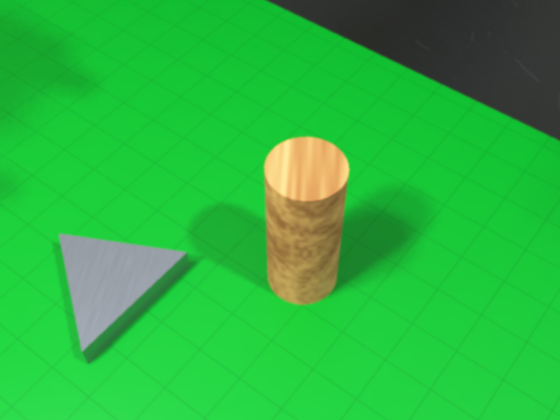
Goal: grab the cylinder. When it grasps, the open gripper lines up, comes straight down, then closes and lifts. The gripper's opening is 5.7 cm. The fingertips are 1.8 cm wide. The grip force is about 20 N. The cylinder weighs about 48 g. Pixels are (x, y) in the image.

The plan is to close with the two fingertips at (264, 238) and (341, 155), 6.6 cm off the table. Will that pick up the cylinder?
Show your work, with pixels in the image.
Way in: clear.
The fingers overlap it by 1.6 cm from their tips.
Width at the pads: 3.4 cm
Once gripped, the pads press on it head-on.
Weight: about 48 g
Center of mass: (304, 226), 0.1 cm horizontally from the middle of where it's gripped
The pads can hold that.
Answer: Yes
